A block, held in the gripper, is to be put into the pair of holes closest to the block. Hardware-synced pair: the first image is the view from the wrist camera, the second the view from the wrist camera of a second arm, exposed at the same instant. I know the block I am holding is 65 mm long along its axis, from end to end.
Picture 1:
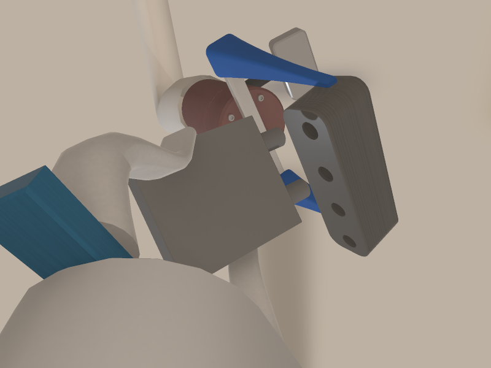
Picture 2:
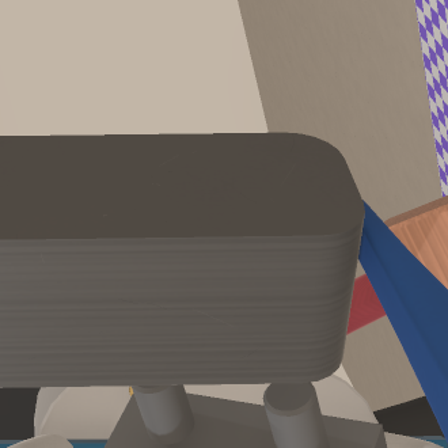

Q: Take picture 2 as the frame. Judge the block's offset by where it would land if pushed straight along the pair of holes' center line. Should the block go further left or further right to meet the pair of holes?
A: left
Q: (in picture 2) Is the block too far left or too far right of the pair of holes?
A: right
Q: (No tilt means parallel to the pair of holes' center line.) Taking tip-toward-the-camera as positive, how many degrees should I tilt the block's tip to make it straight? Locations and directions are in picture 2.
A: -2.9 degrees
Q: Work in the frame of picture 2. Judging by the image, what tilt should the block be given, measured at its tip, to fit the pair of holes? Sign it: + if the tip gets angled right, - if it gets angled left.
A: 16.1°
